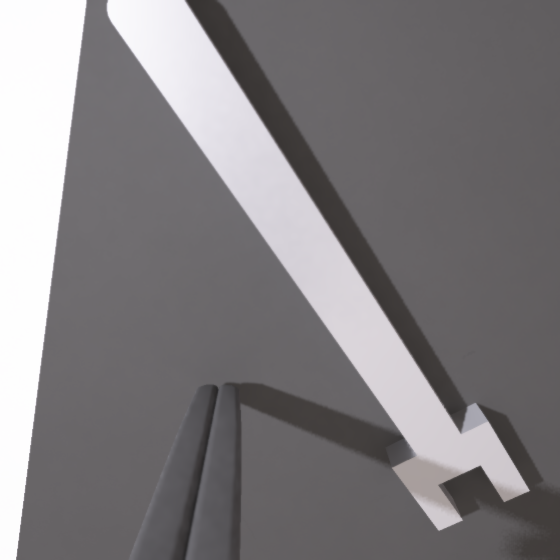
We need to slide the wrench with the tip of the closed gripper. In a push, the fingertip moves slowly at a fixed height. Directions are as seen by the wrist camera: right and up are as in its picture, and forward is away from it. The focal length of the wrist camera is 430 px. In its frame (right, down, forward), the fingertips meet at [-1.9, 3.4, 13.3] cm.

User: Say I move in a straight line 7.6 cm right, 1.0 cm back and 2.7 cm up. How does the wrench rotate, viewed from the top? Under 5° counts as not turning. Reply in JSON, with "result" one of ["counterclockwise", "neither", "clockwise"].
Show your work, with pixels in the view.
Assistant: The push goes from [218, 390] to [481, 305].
In the view, it goes mostly right.
The center of mass is at [361, 327].
The push's line passes below the center of mass.
Pushing right, below the center of mass, turns it counterclockwise.
Answer: {"result": "counterclockwise"}

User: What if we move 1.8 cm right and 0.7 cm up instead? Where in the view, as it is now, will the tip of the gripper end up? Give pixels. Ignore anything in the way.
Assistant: [278, 367]

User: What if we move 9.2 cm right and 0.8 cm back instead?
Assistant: [530, 397]

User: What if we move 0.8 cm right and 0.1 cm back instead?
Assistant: [242, 392]

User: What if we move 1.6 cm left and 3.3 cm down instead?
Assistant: [168, 498]
